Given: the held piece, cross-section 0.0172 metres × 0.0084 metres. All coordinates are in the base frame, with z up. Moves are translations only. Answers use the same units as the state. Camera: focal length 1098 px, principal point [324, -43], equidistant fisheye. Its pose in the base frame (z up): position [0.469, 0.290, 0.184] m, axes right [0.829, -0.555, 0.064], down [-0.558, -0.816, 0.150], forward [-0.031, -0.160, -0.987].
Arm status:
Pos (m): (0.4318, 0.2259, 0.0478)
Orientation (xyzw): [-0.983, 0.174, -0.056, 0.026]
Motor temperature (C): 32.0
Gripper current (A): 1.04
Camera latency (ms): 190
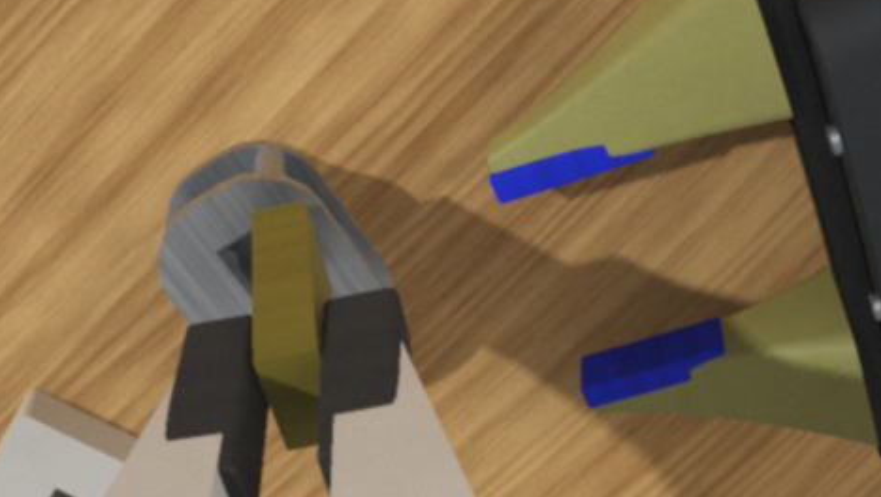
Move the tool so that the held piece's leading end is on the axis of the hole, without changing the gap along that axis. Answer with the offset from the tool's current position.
(-0.0069, -0.0048, 0.0000)
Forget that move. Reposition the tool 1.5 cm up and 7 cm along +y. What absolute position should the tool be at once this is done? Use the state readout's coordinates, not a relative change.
(0.4318, 0.2959, 0.0628)
